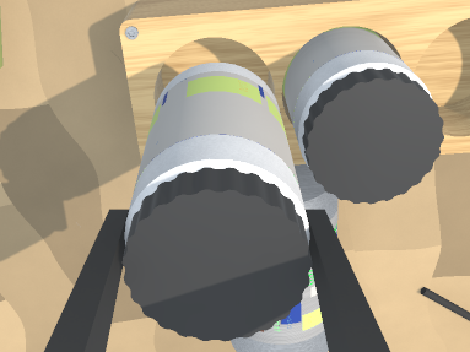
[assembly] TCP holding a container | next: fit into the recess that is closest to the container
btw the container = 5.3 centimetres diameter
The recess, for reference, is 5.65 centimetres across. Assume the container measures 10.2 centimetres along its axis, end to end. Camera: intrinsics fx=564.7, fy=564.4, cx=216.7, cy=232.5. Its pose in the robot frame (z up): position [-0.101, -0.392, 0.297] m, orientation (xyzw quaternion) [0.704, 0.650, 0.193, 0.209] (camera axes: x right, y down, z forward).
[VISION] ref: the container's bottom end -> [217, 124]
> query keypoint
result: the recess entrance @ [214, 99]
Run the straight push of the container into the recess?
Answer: Yes. It's lined up and straight, so slide it straight in.

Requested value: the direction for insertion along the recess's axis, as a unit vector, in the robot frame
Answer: [0.00, 0.00, -1.00]

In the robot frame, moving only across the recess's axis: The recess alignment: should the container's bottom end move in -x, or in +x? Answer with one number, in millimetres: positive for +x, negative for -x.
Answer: 0.6

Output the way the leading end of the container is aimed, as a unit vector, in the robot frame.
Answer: [0.00, 0.00, -1.00]

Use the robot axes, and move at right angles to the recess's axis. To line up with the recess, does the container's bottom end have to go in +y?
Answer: no
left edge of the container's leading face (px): [158, 123]
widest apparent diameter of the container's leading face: 117 px
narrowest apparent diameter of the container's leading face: 110 px
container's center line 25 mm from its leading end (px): [217, 149]
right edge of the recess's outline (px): [275, 99]
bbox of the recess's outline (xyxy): [154, 37, 274, 154]
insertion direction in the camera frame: [0.00, -0.55, 0.84]
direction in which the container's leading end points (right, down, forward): [0.00, -0.55, 0.84]
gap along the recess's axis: 32.1 mm
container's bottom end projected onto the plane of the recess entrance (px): [217, 97]
